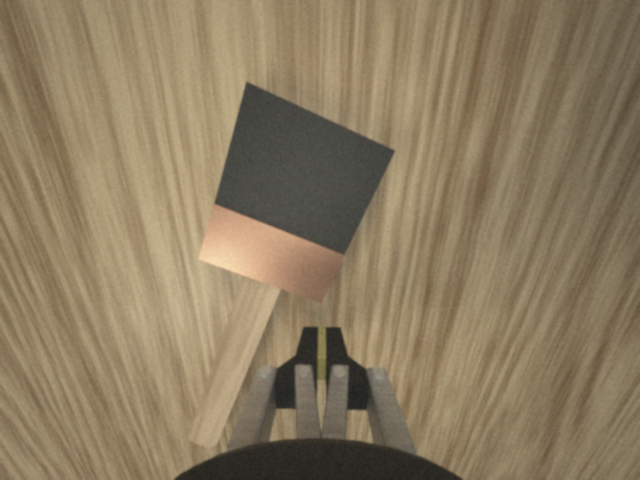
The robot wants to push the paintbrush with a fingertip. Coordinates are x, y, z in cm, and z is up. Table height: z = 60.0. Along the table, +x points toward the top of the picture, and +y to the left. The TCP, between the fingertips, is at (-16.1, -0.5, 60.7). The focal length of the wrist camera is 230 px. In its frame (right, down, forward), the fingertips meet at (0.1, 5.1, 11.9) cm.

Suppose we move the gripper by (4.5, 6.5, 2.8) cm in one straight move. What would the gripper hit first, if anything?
Nothing

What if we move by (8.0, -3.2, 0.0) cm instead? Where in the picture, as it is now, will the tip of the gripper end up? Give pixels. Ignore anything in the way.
(403, 177)

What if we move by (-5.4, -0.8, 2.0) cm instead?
(337, 449)

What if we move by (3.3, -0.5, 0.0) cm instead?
(333, 281)
